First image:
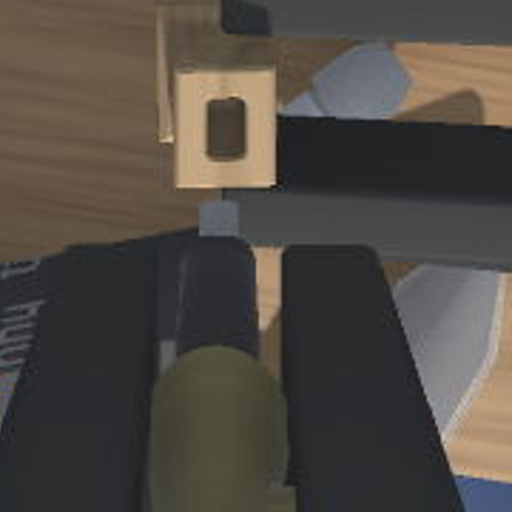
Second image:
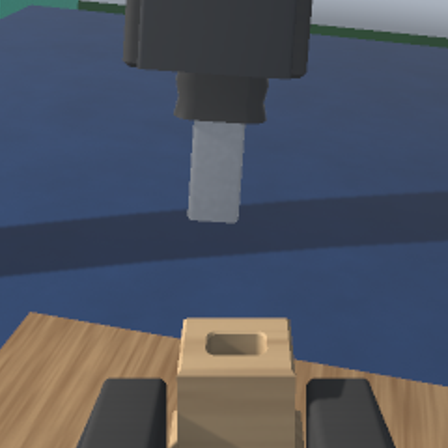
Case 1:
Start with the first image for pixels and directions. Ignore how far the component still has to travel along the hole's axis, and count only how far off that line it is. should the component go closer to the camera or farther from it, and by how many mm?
closer to the camera, 2 mm

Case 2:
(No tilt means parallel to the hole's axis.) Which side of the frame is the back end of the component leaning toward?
Left

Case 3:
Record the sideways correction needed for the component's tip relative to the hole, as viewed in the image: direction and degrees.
Left, 3°

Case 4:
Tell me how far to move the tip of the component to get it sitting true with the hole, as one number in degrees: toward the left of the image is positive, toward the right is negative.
3°

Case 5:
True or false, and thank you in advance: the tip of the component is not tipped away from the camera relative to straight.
False

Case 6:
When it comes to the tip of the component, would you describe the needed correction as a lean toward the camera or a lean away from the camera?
Toward

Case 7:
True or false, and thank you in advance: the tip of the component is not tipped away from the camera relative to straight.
False

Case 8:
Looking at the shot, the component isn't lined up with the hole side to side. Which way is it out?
Left

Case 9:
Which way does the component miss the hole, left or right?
left
